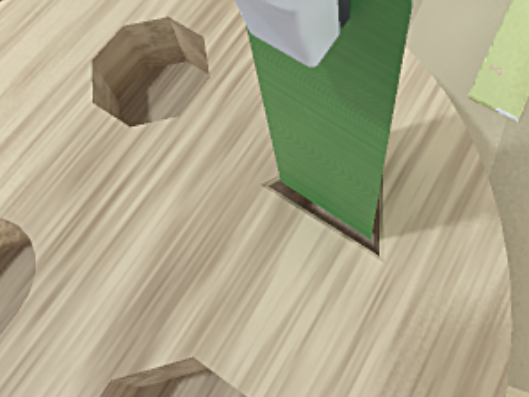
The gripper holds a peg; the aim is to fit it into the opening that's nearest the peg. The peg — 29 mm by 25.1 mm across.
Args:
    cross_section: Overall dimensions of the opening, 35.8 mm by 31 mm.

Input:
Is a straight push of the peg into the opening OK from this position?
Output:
Yes. It's lined up and straight, so guide it straight in.
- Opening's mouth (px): [342, 186]
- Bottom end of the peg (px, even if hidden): [341, 184]
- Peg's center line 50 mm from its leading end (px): [342, 115]
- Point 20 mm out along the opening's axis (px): [342, 163]
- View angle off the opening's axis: 16 deg
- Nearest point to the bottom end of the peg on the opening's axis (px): [342, 185]
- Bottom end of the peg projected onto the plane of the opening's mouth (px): [341, 185]
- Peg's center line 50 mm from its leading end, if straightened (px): [342, 116]
